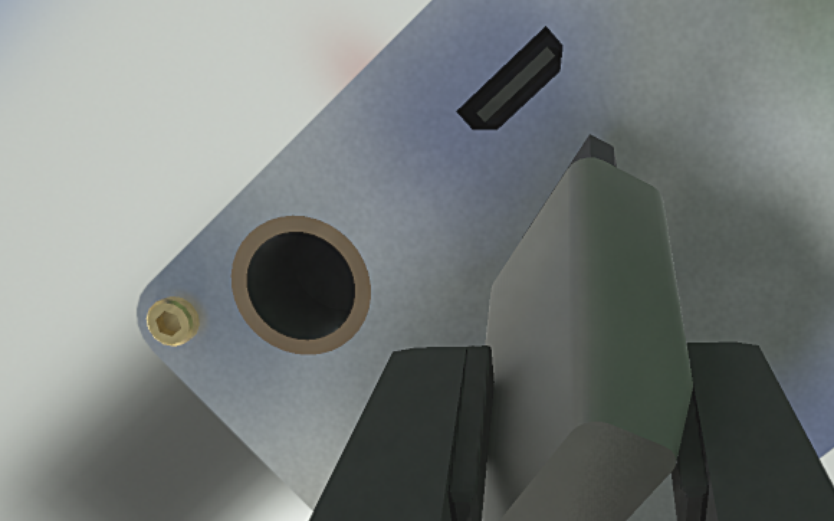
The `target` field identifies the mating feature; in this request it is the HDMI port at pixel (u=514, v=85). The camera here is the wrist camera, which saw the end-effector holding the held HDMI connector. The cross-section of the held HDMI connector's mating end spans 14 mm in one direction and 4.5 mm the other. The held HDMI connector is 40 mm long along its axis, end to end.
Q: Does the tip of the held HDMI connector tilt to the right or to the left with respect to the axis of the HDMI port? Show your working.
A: Tip at [573, 196]
30 mm back along its center line: [576, 402]
If it were straight, that would be at [527, 259]
The difference has a component of 42.9 px to the right
At about 13.59 px/mm, that's 42.9 / 13.59 = 3.2 mm
Its back end leans asin(3.2 / 30) = 6° that way, so its tip points to the left
Answer: left
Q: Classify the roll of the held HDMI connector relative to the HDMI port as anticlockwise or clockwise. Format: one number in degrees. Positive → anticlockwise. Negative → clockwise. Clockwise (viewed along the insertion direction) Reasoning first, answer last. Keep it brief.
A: Across its tip, its midline runs from [554, 186] to [592, 205]
Matched to the HDMI port, that would run from [558, 182] to [588, 210]
So it's rolled about 17° anticlockwise
Answer: 17
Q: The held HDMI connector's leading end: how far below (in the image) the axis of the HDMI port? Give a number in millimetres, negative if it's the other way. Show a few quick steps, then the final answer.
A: Tip at [573, 196], HDMI port at [514, 85]
Gap along the axis ≈ 13.7 mm
Pushed straight in, it lands at [586, 178]
Its miss has a component of 93.2 px toward the bottom of the picture
Scale that way ≈ 8.78 px/mm
Offset = 93.2 / 8.78 = 10.6 mm
Answer: 10.6
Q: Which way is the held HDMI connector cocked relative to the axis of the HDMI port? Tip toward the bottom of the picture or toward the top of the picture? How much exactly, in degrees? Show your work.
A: Tip at [573, 196]
30 mm back along its center line: [576, 402]
If it were straight, that would be at [527, 259]
The difference has a component of 151.5 px toward the bottom of the picture
At about 13.12 px/mm, that's 151.5 / 13.12 = 11.5 mm
Its back end leans asin(11.5 / 30) = 23° that way, so its tip points toward the top of the picture
Answer: 23° up
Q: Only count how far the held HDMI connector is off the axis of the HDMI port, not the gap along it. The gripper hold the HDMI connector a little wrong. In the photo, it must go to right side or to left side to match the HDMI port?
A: Left side
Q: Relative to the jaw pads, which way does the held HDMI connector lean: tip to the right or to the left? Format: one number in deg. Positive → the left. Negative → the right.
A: 0
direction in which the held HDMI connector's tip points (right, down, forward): [-0.03, -0.60, 0.80]
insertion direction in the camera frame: [0.08, -0.24, 0.97]
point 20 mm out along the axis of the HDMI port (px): [477, 91]
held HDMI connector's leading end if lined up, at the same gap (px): [490, 89]
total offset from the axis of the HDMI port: 13.4 mm
